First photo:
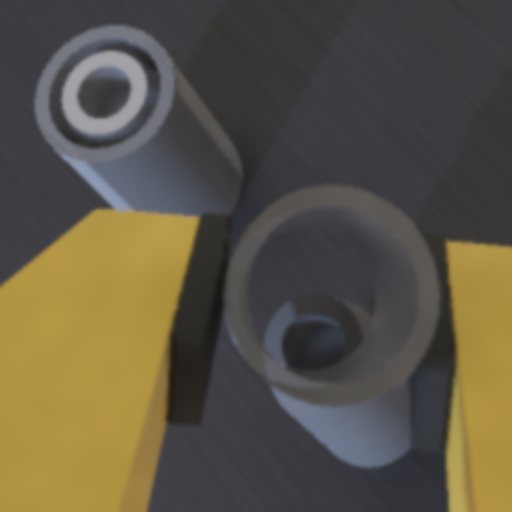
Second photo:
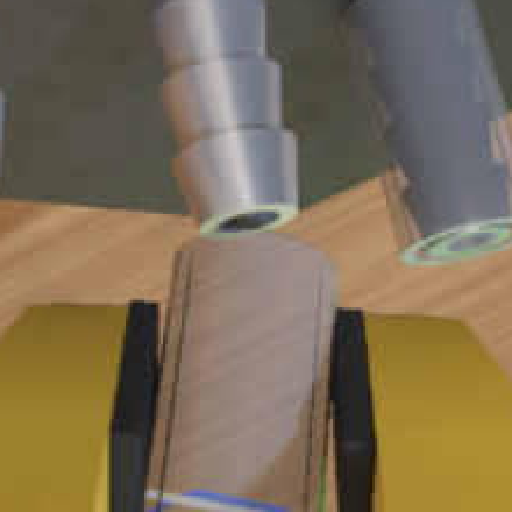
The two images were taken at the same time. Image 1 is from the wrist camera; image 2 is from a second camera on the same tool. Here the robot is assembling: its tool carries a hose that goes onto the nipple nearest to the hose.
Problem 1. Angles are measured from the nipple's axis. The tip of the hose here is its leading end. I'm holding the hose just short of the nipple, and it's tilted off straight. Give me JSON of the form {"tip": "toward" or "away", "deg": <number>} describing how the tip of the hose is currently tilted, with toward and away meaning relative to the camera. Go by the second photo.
{"tip": "away", "deg": 15}
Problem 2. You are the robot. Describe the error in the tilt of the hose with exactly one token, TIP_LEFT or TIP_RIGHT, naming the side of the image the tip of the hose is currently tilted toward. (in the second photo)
TIP_RIGHT
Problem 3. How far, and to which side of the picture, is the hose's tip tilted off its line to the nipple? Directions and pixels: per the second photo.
16° to the right
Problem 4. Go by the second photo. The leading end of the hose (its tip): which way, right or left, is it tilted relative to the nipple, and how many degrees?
Right, 16°
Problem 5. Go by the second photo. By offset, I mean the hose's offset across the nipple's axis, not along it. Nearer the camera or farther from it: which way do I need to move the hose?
Nearer the camera.
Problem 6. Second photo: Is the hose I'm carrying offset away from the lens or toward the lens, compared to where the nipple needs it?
It's offset away from the lens.
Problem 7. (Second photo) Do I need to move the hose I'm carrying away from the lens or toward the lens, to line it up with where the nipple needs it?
I need to move it toward the lens.
